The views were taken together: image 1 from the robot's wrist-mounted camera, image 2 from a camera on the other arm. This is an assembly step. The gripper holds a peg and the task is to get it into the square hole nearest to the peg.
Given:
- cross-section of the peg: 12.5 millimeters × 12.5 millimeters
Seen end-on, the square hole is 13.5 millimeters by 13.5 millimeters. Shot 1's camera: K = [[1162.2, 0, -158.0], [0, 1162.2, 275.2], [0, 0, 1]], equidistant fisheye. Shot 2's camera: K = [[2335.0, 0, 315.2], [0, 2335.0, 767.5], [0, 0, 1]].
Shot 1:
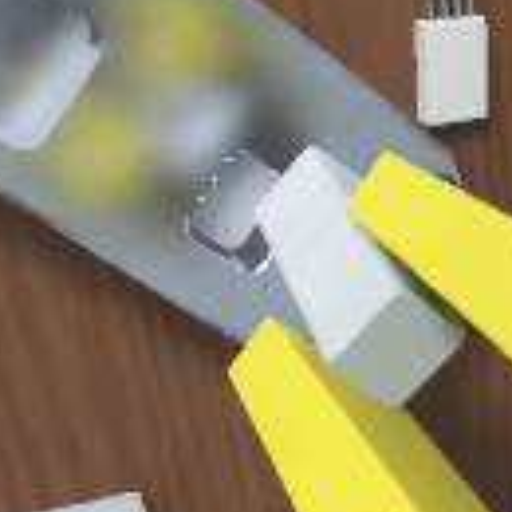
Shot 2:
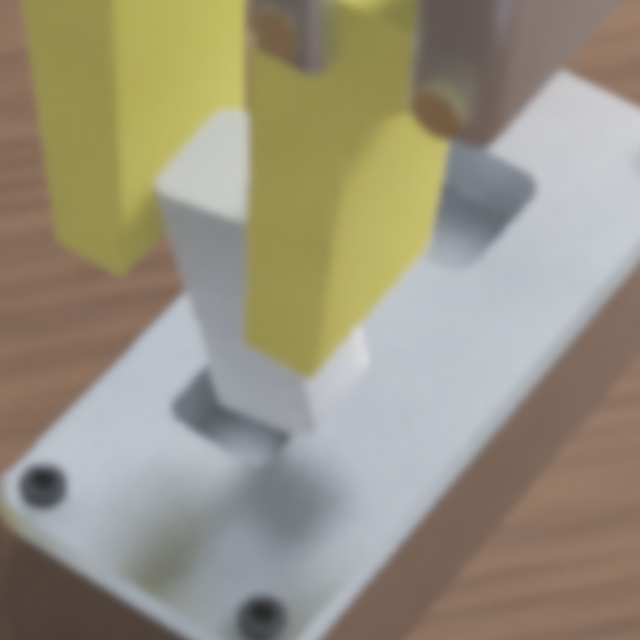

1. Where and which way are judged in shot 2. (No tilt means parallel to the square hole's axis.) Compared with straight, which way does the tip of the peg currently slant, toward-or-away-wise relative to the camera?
Toward the camera
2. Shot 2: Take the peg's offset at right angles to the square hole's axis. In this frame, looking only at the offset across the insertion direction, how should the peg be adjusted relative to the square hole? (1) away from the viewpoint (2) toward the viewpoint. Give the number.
1
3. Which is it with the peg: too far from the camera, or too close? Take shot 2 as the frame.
Too close to the camera, 5.3 mm.
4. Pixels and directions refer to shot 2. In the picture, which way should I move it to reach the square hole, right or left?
left
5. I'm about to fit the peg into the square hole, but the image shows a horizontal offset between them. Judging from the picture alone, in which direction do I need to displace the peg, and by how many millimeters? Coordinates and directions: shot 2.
Left, 5.0 mm.
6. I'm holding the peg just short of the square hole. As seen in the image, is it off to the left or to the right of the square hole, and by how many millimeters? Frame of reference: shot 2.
To the right, 5.0 mm
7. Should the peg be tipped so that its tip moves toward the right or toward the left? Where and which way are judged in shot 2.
Its tip should move toward the left.
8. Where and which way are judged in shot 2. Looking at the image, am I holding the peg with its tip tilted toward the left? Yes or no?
No
